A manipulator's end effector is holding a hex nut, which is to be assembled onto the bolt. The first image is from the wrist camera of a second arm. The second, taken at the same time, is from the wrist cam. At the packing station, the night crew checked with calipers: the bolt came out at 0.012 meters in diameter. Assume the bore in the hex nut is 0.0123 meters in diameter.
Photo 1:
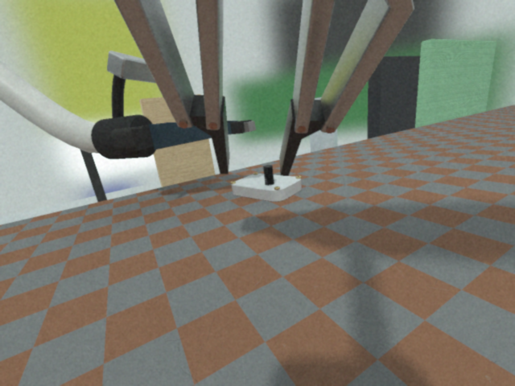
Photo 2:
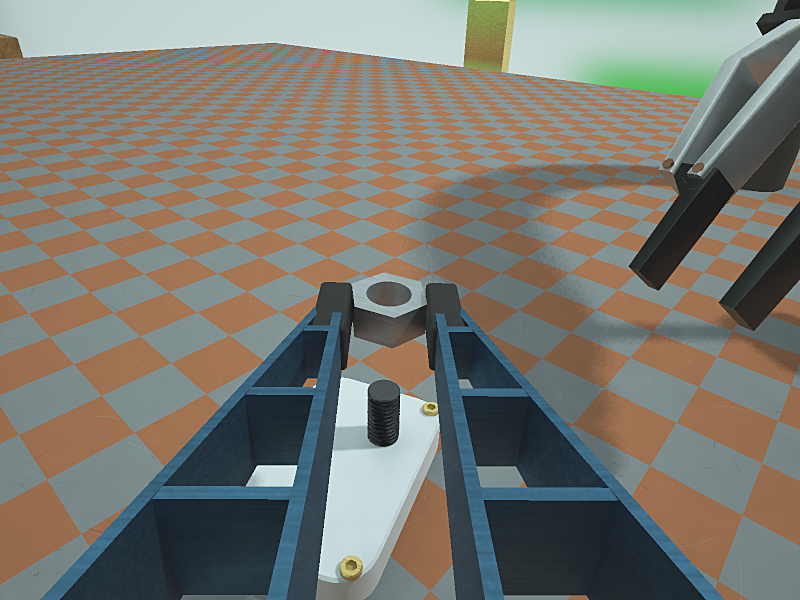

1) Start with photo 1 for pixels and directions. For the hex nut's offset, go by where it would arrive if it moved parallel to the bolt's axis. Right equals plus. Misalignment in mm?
-19.3 mm
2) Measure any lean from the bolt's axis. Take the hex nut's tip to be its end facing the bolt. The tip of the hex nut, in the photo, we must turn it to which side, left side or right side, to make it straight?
left
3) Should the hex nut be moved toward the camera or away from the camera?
toward the camera
